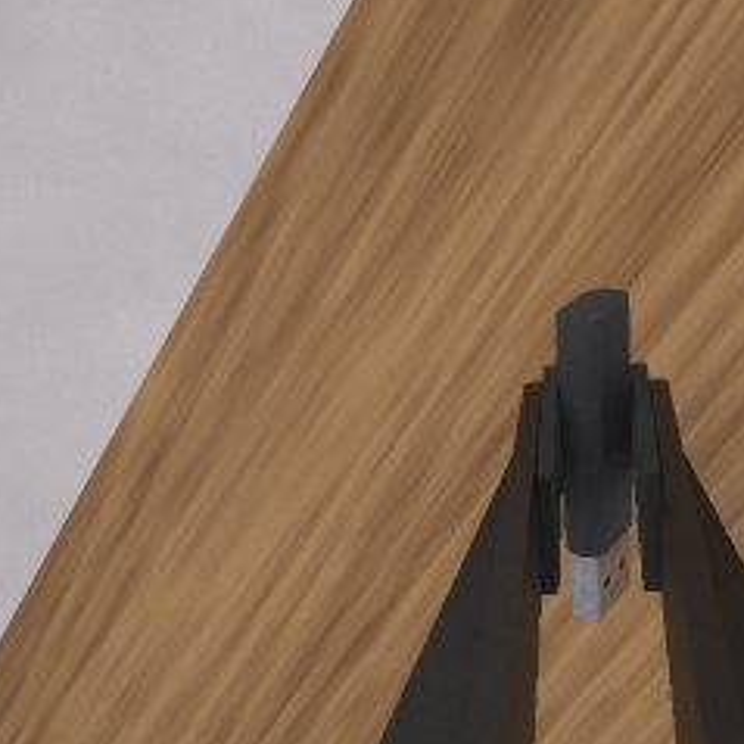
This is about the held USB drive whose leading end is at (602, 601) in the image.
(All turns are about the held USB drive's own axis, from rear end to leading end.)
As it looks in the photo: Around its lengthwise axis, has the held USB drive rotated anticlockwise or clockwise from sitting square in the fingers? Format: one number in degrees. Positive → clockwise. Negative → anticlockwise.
+25.7
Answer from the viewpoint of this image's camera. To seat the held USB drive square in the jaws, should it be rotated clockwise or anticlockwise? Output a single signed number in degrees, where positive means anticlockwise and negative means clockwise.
+25.7
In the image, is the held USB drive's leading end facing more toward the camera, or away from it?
away
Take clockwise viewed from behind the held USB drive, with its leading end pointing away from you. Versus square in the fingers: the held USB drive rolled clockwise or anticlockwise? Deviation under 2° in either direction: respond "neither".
clockwise
